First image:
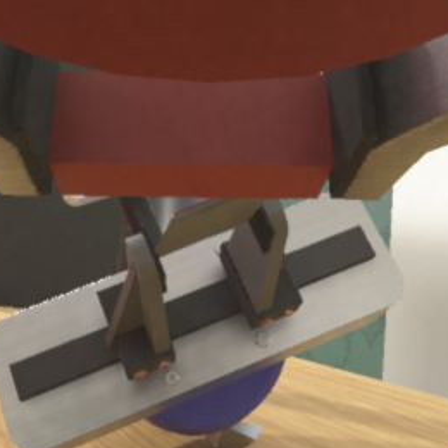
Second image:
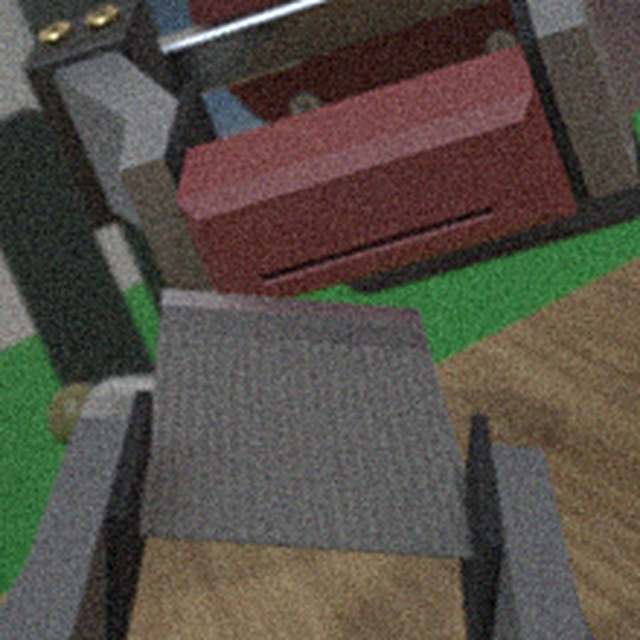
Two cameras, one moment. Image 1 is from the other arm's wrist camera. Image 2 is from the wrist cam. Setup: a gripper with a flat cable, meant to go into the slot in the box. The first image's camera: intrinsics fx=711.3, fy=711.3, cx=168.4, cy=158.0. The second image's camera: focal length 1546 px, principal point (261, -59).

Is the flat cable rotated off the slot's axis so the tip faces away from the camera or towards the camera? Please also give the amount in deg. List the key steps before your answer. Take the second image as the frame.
If it were straight, the flat cable would be seen about 31° from end-on
It's seen about 24° from end-on
Its rear end leans 31 - 24 = 7° towards the camera, so its tip points away from the camera
So: Away, 7°
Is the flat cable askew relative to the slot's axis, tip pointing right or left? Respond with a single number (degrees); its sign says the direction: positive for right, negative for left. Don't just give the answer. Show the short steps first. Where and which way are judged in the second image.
Tip at (291, 300)
30 mm back along its center line: (304, 438)
If it were straight, that would be at (275, 477)
The difference has a component of 27.7 px right
At about 11.1 px/mm, that's 27.7 / 11.1 = 2.5 mm
Its rear end leans asin(2.5 / 30) = 5° that way, so its tip points left
So: -5
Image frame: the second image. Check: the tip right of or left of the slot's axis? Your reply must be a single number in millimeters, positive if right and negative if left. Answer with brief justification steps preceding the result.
Tip at (291, 300), slot at (375, 246)
Gap along the axis ≈ 12.8 mm
Pushed straight in, it lands at (296, 241)
Its miss has a component of 79.4 px left
Scale that way ≈ 8.6 px/mm
Offset = 79.4 / 8.6 = 9.2 mm
So: -9.2
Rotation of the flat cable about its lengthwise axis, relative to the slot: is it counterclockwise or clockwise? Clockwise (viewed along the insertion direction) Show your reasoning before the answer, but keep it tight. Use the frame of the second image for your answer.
Across its tip, its midline runs from (170, 291) to (411, 309)
Matched to the slot, that would run from (178, 341) to (405, 259)
So it's rolled about 26° clockwise
So: Clockwise
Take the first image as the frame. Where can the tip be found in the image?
(238, 187)
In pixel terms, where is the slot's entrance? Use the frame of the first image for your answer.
(195, 177)
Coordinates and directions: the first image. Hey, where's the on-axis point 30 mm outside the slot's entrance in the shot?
(192, 232)
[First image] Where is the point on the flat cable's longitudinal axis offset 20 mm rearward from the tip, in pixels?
(219, 213)
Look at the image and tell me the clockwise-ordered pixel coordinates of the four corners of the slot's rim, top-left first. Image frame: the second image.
(262, 276), (488, 208), (490, 215), (265, 282)
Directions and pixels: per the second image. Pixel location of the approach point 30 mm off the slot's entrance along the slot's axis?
(377, 399)
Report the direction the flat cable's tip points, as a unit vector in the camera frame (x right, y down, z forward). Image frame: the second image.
[-0.02, -0.19, 0.98]
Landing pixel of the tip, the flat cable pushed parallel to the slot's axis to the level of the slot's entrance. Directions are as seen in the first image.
(243, 160)
